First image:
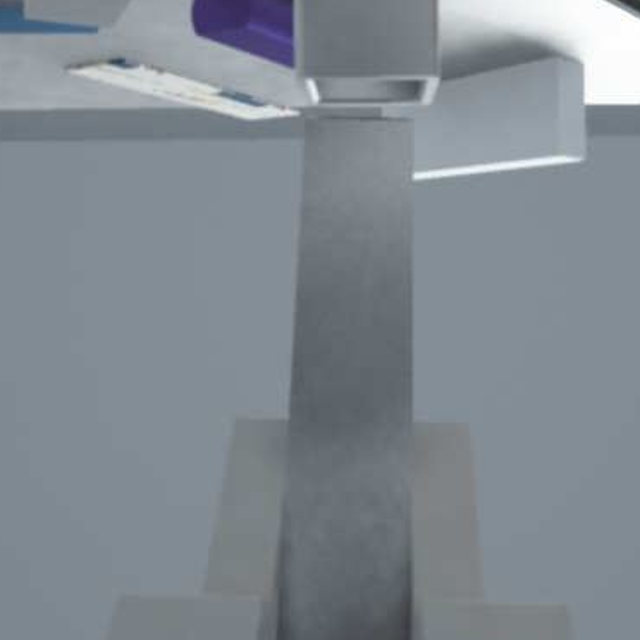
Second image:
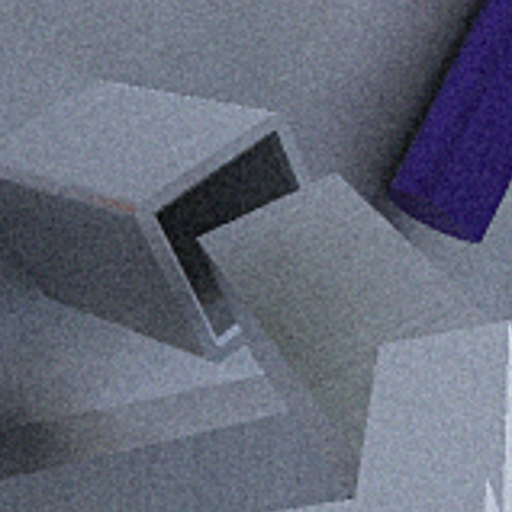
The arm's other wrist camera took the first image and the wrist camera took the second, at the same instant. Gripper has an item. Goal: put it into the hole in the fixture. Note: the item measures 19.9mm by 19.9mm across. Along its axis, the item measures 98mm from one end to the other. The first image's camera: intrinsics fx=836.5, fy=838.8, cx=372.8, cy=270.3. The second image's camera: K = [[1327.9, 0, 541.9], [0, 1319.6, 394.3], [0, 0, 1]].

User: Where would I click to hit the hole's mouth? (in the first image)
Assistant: (367, 92)
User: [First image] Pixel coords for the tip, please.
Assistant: (360, 140)
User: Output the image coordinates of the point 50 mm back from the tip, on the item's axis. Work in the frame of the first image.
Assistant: (353, 393)
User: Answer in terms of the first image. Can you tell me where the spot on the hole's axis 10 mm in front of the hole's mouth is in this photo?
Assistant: (368, 143)
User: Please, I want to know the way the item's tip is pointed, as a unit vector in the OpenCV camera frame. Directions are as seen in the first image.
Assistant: [0.02, -0.93, 0.36]
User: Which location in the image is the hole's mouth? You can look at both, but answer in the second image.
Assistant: (246, 239)
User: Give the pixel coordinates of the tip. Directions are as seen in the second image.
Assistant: (290, 263)
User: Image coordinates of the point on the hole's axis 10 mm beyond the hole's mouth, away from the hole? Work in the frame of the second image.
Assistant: (292, 252)
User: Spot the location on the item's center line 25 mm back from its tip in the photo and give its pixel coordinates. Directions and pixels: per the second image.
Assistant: (360, 345)
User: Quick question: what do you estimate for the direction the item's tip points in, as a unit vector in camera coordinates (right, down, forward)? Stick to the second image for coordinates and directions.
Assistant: [-0.47, -0.47, 0.75]
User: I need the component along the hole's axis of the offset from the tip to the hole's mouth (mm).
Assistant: 10 mm
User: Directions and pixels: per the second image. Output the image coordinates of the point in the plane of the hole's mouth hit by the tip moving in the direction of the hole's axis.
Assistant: (247, 250)
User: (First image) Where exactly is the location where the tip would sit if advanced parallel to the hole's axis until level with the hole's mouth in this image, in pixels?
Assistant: (360, 91)
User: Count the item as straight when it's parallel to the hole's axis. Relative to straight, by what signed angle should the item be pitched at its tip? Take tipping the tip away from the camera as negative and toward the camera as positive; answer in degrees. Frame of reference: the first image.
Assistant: +21.2°
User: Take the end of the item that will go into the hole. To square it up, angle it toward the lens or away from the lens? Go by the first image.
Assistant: Toward the lens
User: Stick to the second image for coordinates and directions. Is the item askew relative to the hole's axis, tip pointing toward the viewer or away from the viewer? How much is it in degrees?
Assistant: Away, 13.9°
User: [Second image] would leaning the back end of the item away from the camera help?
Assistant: yes
